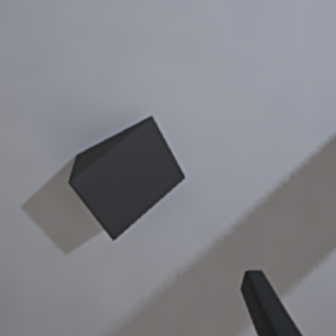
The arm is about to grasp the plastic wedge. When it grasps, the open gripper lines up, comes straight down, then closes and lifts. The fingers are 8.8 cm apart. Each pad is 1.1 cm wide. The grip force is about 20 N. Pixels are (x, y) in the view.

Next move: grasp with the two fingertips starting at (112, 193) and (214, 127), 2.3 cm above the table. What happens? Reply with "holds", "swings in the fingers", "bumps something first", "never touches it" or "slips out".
bumps something first
